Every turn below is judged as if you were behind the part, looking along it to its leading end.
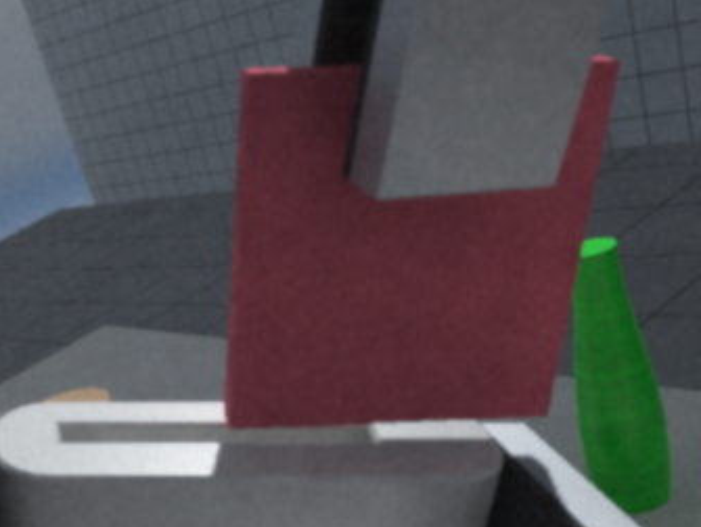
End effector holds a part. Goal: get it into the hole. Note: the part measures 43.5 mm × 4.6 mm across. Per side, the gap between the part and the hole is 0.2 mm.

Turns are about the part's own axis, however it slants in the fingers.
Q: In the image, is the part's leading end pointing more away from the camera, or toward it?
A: away
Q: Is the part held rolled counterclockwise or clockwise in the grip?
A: clockwise
